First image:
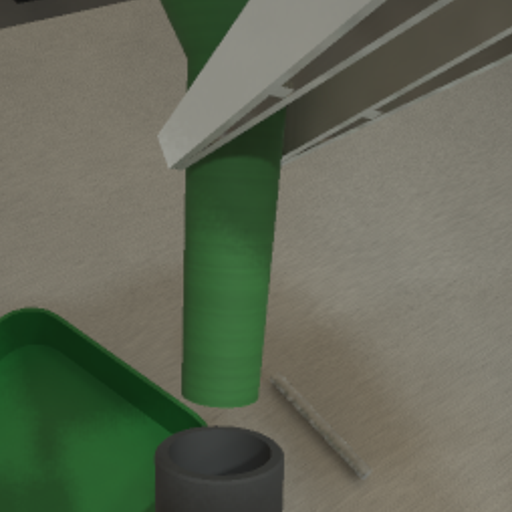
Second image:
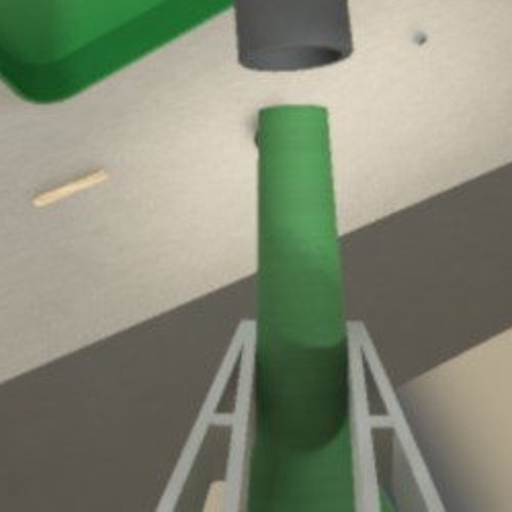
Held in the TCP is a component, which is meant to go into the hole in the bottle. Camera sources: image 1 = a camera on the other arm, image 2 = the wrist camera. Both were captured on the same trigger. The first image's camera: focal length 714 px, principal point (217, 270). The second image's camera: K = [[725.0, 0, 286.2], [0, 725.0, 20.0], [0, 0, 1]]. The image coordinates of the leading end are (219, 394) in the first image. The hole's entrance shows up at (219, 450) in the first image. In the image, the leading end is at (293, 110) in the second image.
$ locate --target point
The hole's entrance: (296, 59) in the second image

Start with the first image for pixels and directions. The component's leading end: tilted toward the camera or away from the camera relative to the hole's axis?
toward

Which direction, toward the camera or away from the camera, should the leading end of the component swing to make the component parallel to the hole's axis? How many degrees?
2° away

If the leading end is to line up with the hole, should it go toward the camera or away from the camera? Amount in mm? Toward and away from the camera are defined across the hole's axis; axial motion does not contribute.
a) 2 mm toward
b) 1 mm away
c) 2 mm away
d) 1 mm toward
a
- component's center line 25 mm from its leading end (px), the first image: (229, 225)
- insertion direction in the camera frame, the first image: [-0.01, 0.98, 0.19]
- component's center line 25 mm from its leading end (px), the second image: (298, 273)
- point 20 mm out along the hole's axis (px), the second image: (308, 184)
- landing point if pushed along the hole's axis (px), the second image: (288, 62)
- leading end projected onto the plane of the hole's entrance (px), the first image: (219, 445)
